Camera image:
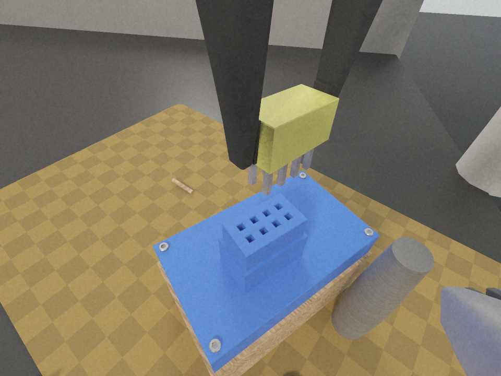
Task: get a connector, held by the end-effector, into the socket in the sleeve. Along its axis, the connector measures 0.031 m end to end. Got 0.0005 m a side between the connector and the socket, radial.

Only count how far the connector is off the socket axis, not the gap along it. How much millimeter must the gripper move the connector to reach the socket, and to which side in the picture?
3.8 mm to the left

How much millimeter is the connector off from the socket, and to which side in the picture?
3.8 mm to the right

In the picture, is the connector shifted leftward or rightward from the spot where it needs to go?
It's shifted rightward.

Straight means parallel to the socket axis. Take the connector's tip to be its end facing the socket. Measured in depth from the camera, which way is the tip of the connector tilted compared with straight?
Toward the camera

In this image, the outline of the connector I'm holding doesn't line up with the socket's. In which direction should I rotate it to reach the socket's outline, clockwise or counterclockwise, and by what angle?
Clockwise, 8°.

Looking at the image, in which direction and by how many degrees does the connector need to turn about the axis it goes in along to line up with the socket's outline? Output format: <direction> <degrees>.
clockwise 8
